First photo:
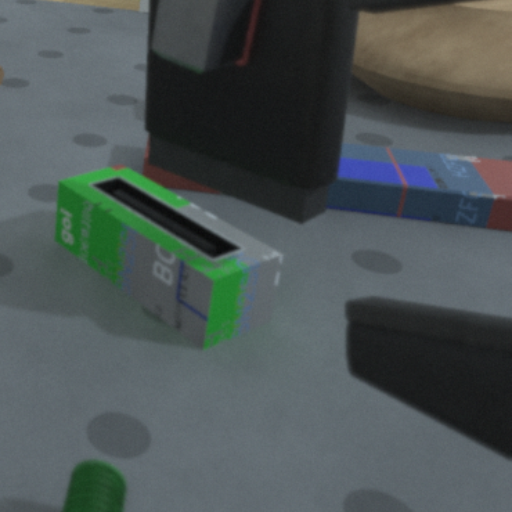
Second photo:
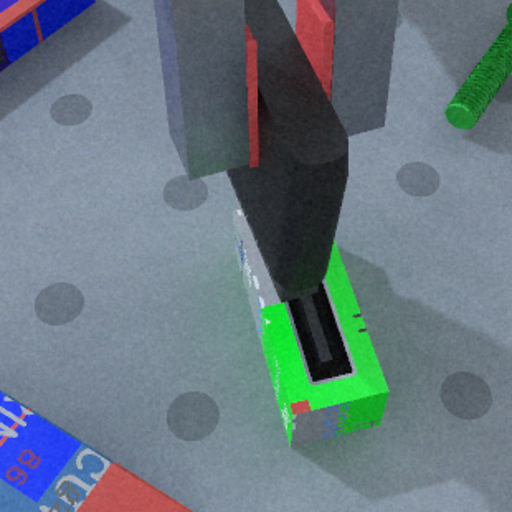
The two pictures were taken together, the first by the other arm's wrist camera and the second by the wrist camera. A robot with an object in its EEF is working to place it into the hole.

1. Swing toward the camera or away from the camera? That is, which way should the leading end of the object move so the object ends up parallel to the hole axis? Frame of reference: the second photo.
Toward
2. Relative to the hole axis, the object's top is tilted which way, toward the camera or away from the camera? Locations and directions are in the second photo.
Toward
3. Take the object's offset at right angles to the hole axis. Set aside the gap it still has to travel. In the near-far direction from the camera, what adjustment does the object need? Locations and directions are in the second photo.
Move it nearer the camera.
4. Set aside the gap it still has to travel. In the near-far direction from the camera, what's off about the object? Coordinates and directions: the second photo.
It's too far from the camera.
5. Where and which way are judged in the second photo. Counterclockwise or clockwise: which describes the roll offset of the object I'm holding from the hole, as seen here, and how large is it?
Counterclockwise, 6°.
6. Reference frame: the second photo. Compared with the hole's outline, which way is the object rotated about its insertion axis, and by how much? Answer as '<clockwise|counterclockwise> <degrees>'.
counterclockwise 6
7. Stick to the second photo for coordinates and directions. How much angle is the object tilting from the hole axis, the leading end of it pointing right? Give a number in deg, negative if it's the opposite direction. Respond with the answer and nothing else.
-3
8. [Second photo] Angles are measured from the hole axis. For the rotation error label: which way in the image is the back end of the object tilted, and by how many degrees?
Right, 3°
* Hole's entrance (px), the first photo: (161, 214)
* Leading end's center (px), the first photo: (230, 186)
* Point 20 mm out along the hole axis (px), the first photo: (171, 123)
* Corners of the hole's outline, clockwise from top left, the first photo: (91, 184), (118, 177), (242, 248), (213, 259)
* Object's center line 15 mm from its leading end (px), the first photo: (236, 113)
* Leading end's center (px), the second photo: (266, 221)
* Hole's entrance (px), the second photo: (306, 295)
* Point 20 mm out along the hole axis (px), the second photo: (311, 237)
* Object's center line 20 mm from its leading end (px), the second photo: (273, 159)
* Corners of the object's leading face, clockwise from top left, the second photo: (219, 156), (252, 147), (317, 292), (281, 303)
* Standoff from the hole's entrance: 10 mm
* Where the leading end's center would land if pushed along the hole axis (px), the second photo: (265, 250)
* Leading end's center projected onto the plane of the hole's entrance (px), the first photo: (223, 233)
